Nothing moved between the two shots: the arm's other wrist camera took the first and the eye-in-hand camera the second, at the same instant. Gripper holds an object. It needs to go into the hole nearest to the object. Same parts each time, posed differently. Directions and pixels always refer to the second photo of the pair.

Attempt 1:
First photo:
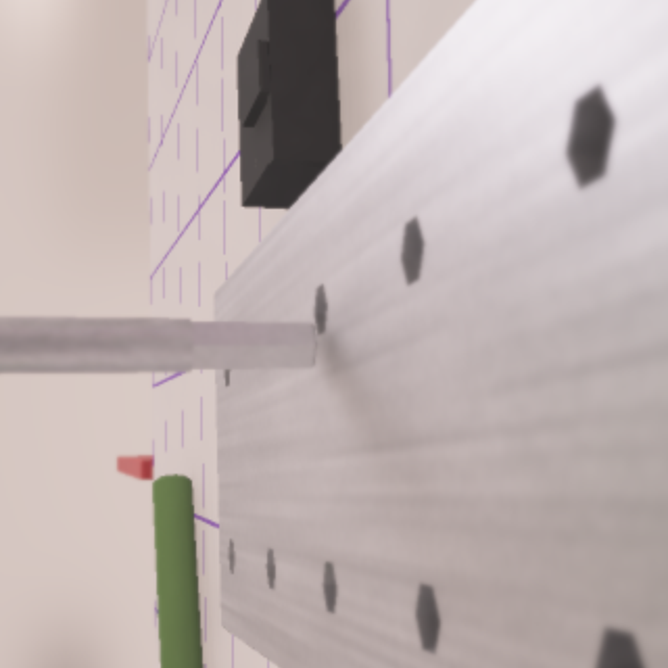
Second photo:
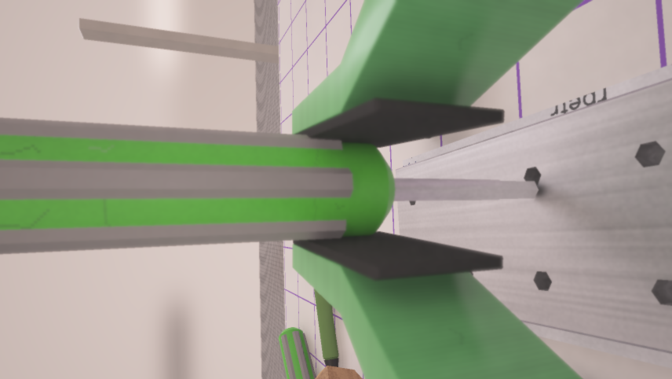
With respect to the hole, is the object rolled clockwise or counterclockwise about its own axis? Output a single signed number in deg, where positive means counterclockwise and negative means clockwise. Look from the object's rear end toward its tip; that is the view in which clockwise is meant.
-7

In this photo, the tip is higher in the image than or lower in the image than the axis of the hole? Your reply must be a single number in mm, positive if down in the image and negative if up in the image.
3

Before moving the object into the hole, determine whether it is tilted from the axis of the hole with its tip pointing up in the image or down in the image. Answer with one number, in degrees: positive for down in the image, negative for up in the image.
0
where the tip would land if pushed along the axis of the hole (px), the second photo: (533,189)

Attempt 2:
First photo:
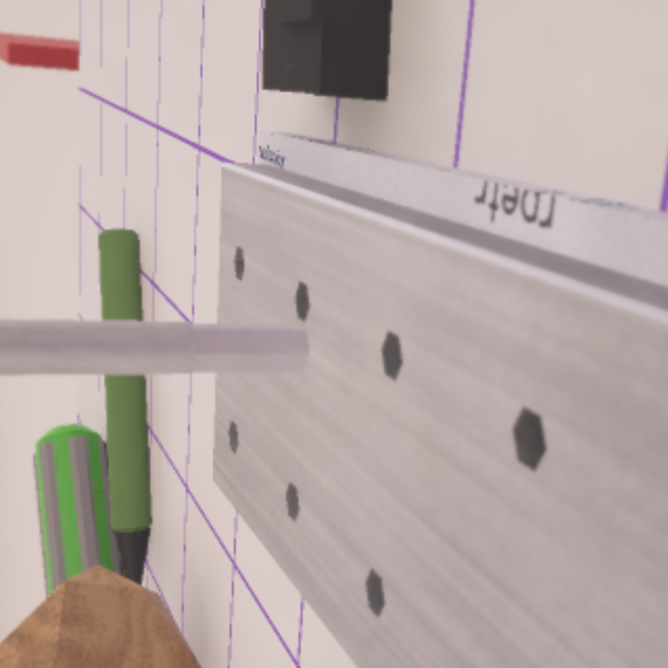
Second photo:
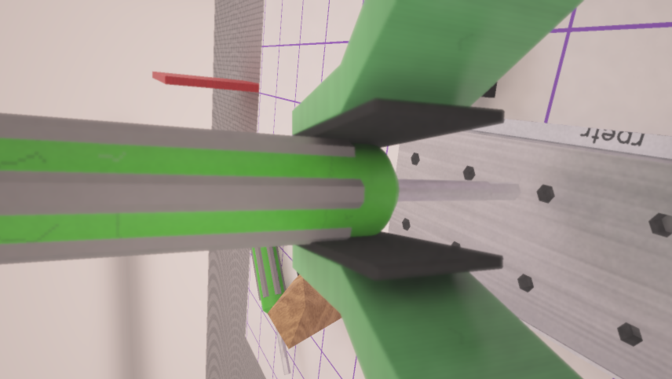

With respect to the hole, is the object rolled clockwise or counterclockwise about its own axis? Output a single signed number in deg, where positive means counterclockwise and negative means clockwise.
2

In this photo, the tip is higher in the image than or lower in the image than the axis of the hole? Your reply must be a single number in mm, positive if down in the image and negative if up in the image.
-1

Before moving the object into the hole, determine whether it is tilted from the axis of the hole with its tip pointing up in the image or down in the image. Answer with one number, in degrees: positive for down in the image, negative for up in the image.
2
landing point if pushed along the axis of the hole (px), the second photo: (533,190)

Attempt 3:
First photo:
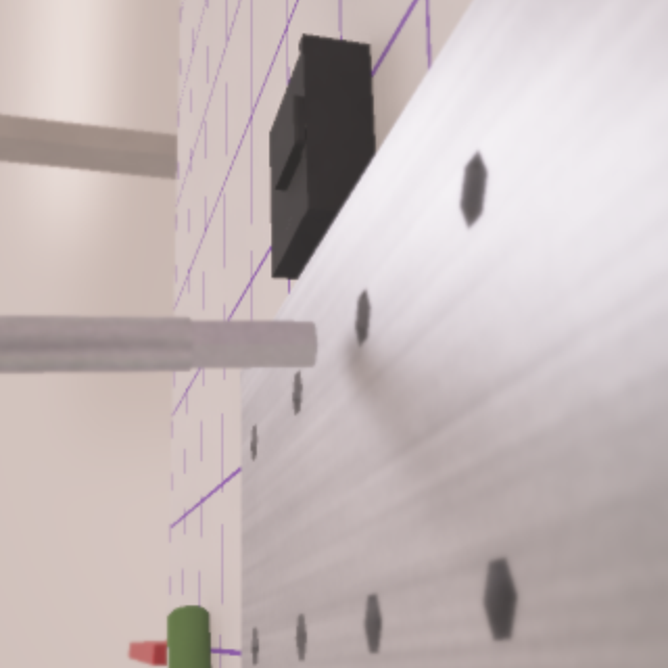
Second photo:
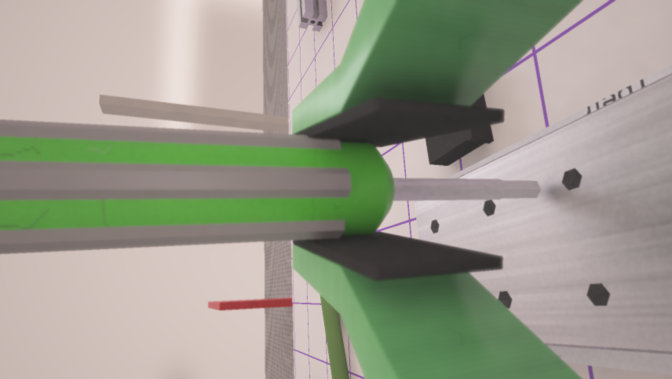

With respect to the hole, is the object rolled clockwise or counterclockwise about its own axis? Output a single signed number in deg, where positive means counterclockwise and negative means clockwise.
-17

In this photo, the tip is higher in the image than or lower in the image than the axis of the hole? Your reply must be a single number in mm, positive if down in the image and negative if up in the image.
3

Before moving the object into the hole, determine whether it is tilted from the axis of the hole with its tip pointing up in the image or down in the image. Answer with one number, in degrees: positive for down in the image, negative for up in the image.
-3
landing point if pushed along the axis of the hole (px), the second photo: (540,189)

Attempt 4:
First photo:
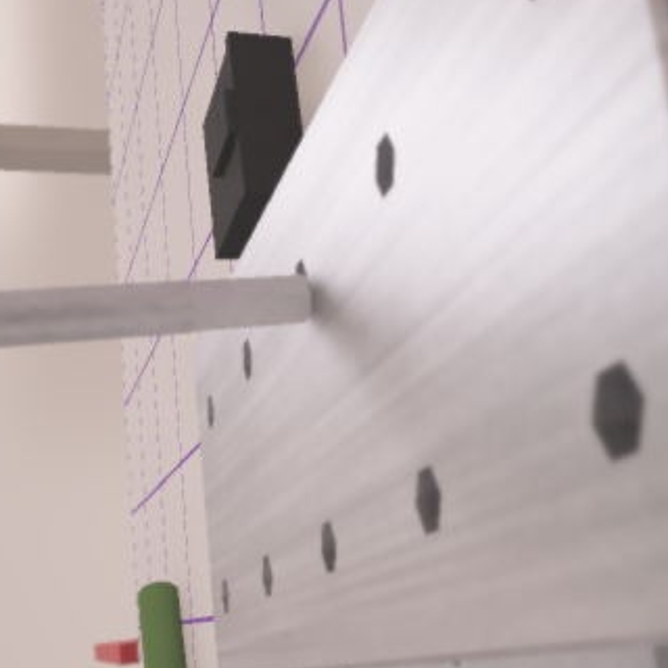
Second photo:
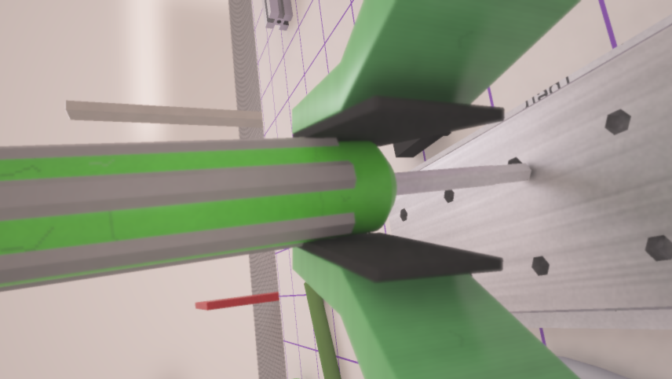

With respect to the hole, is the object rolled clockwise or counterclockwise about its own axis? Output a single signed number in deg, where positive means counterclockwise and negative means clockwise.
-7

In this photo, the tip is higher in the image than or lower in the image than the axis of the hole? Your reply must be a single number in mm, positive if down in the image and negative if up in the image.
1

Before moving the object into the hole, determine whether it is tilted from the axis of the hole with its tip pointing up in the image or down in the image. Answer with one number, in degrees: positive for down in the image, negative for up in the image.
-3
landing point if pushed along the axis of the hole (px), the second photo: (524,172)
